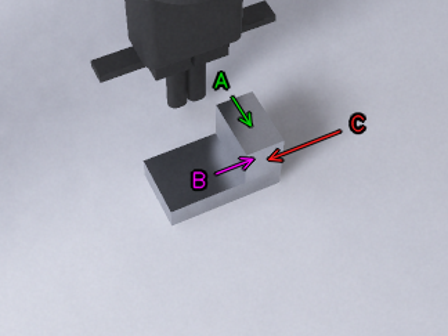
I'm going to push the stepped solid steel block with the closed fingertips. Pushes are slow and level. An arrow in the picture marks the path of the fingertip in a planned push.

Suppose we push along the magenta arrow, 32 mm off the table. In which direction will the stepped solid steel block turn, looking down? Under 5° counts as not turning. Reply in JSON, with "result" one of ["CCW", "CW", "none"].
{"result": "CCW"}
